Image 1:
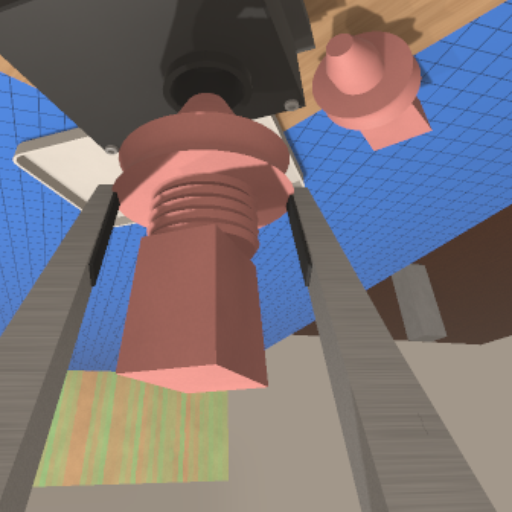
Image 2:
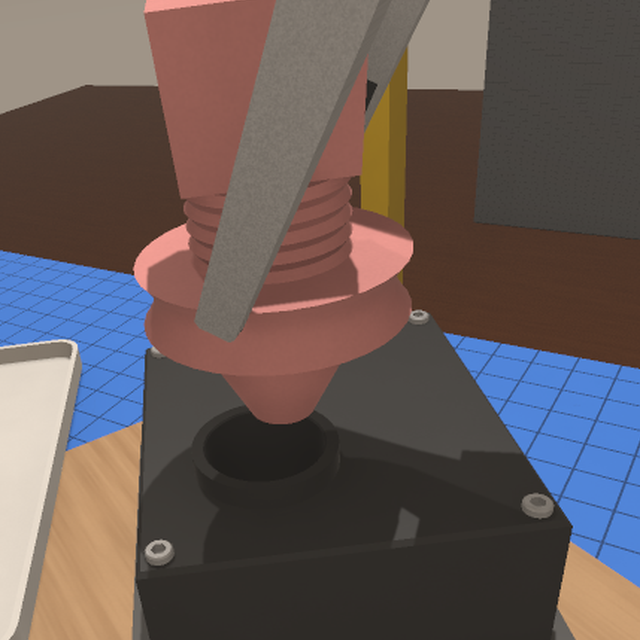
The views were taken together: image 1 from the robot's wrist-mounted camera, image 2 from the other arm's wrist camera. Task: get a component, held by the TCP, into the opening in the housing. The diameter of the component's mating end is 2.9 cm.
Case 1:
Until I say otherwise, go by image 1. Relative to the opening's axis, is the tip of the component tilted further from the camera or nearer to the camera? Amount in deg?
0°
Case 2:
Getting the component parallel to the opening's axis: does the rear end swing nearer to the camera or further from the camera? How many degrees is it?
0°
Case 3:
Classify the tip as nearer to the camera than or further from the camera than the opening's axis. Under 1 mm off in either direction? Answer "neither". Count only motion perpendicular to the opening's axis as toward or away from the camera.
nearer
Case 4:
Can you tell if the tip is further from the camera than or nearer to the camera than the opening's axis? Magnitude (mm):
nearer, 5.5 mm
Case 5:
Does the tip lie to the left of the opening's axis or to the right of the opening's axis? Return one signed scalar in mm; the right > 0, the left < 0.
-0.3
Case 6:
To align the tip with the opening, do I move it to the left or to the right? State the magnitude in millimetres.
right, 0.3 mm
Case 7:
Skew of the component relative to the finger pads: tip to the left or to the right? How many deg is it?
0°
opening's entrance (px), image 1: (207, 93)
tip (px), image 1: (206, 105)
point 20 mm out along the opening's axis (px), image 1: (206, 132)
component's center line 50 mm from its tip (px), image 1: (203, 232)
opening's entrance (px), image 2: (264, 442)
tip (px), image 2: (282, 406)
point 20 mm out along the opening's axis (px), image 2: (257, 373)
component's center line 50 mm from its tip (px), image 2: (266, 200)
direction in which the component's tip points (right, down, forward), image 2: [0.12, 0.83, 0.55]
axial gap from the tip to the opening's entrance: 11.3 mm
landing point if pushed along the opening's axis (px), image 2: (285, 444)
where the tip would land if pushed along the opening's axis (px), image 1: (207, 84)
